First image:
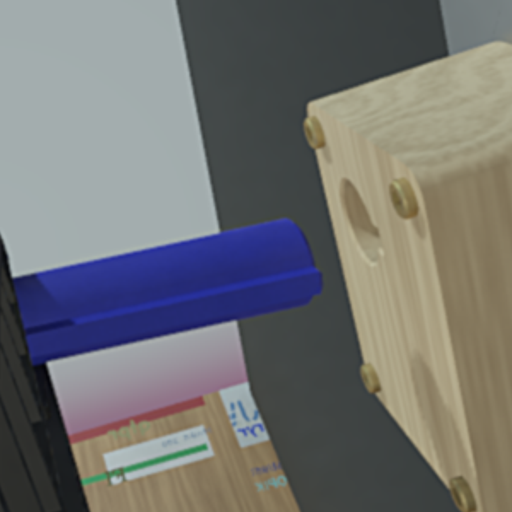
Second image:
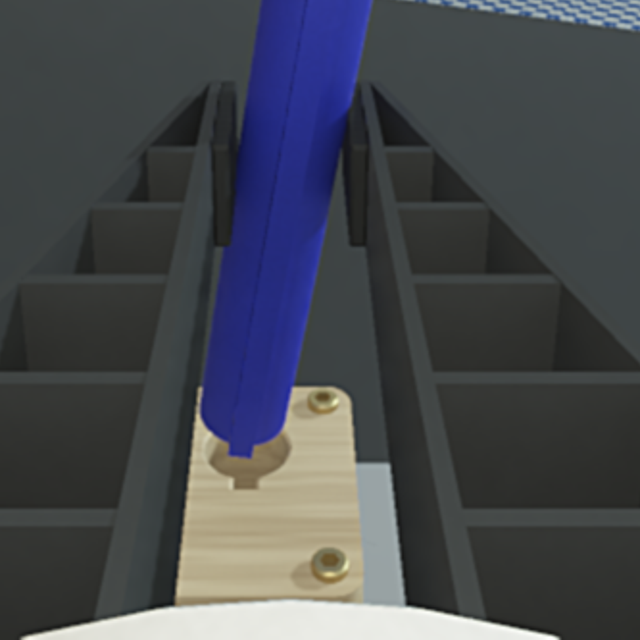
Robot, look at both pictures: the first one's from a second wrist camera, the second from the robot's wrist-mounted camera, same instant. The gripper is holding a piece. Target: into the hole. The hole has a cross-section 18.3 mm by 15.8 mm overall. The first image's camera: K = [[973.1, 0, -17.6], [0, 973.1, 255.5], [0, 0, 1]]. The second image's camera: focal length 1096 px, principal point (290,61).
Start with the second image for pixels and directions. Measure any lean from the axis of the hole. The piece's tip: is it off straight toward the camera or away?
Away, by 7°.

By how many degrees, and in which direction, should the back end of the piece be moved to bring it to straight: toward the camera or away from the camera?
7°, away from the camera

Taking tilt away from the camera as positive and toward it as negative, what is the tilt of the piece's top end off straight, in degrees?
-7°

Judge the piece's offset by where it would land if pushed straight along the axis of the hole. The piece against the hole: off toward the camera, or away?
toward the camera

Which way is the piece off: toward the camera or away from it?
Toward the camera, 7.5 mm.

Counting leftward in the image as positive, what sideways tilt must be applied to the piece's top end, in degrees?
8°

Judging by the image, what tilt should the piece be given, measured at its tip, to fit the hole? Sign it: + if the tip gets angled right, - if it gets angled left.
8°

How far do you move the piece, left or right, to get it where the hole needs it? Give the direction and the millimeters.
0.7 mm right

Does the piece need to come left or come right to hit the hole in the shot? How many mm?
Right, 0.7 mm
